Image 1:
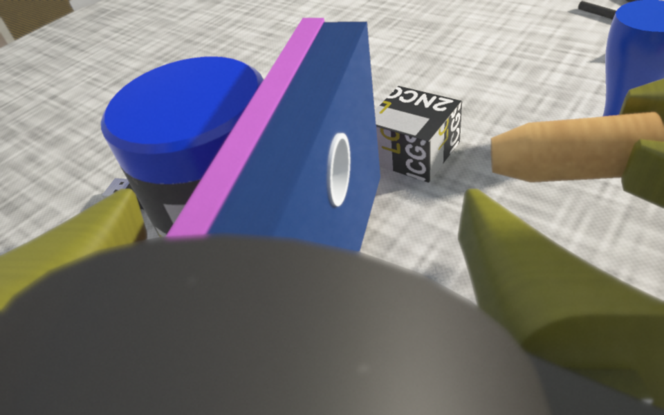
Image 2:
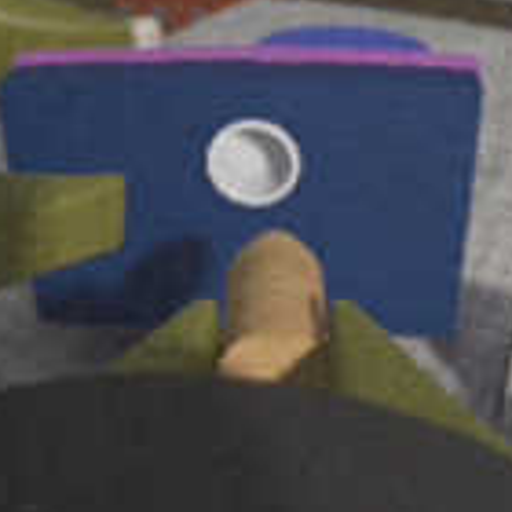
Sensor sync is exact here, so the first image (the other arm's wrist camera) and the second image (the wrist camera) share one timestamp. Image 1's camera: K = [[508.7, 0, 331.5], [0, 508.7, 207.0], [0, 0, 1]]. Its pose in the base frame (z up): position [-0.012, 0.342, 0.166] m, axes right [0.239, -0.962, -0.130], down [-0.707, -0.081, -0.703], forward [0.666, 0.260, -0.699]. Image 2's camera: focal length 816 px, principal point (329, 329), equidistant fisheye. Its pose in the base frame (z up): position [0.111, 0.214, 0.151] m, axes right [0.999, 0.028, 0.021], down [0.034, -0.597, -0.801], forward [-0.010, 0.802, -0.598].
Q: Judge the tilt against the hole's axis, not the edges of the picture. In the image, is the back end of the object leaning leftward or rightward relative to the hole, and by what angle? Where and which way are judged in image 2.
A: Rightward, 4°
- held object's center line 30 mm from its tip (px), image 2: (274, 345)
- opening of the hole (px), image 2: (252, 164)
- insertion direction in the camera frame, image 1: [-0.96, -0.09, 0.27]
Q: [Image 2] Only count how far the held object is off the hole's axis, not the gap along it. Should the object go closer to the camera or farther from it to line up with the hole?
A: Farther
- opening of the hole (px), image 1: (340, 169)
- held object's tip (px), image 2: (273, 254)
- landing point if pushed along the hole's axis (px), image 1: (347, 147)
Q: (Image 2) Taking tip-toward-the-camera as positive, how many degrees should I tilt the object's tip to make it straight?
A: 6 degrees
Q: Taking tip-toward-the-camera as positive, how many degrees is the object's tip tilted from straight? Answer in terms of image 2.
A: -6 degrees
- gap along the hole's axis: 40.0 mm
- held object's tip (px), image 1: (491, 155)
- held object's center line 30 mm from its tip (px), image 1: (615, 147)
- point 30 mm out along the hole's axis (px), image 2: (234, 231)
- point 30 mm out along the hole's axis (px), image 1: (450, 177)
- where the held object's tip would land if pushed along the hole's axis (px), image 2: (291, 159)
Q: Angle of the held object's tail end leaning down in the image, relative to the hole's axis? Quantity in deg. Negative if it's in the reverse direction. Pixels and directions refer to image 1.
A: -7
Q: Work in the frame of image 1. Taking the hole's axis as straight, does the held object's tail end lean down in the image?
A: no
